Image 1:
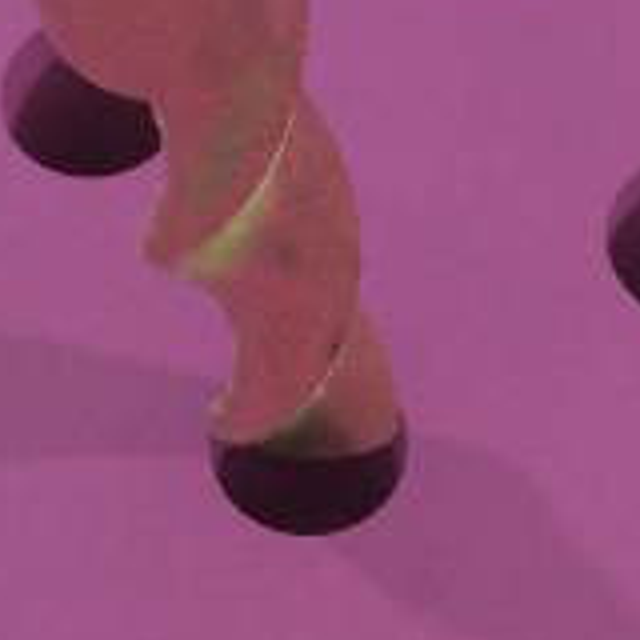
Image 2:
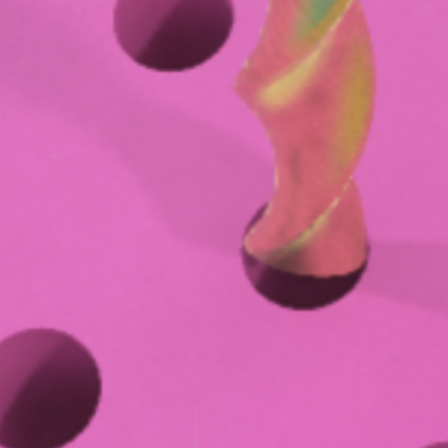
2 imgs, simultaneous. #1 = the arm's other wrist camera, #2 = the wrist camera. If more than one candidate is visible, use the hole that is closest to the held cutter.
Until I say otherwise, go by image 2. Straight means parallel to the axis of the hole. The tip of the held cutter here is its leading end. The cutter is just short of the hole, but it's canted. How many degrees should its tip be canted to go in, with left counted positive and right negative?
-6.1°
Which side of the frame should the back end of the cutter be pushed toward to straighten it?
Left
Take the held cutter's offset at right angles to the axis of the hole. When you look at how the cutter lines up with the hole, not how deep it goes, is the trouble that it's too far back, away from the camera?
No
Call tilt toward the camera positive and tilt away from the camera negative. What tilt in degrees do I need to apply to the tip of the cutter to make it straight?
-4.0°
